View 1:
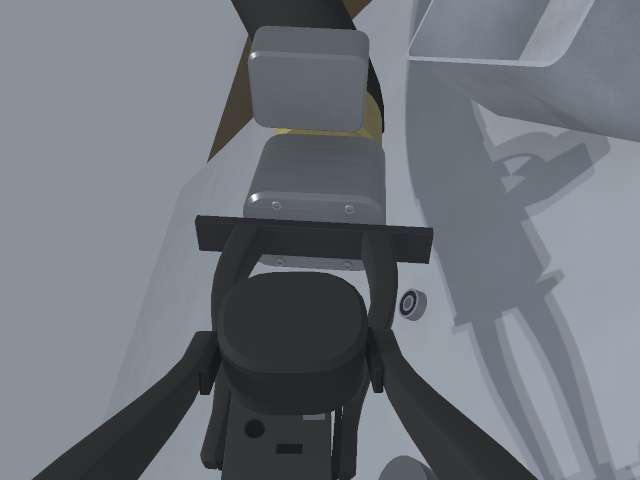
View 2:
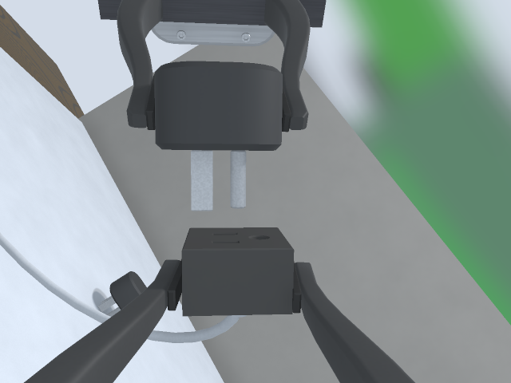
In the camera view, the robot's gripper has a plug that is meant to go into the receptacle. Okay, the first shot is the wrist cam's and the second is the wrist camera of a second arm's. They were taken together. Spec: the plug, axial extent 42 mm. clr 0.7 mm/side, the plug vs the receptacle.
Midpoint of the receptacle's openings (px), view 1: (274, 428)
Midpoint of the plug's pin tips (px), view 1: (296, 398)
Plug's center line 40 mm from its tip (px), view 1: (292, 317)
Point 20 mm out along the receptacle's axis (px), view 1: (270, 394)
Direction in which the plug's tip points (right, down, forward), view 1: [0.00, 0.70, 0.71]
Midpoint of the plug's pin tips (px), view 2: (219, 207)
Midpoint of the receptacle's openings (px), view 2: (241, 237)
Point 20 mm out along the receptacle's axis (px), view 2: (241, 175)
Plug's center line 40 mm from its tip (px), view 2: (219, 75)
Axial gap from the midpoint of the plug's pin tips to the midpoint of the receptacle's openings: 1.02 cm
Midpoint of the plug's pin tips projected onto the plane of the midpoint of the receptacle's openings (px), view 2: (219, 240)
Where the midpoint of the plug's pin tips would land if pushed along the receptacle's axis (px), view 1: (297, 415)

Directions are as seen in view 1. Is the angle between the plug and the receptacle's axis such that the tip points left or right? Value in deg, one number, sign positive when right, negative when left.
0

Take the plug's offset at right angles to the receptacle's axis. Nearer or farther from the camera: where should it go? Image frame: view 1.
nearer

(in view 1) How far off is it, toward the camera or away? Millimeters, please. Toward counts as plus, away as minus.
-3.5 mm
